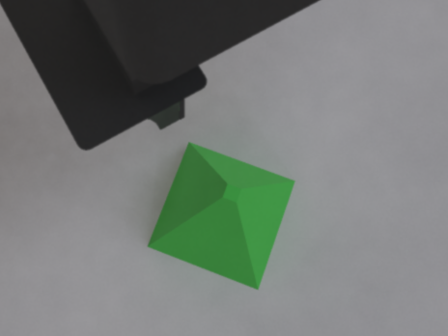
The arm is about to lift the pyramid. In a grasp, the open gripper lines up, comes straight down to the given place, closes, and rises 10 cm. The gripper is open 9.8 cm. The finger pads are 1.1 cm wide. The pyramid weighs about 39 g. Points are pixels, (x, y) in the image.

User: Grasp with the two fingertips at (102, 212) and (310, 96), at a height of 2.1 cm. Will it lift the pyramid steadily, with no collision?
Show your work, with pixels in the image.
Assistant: Way in: clear.
The fingers overlap it by 0.6 cm from their tips.
They meet a corner or a slope.
That's too steep for friction to hold.
Answer: No
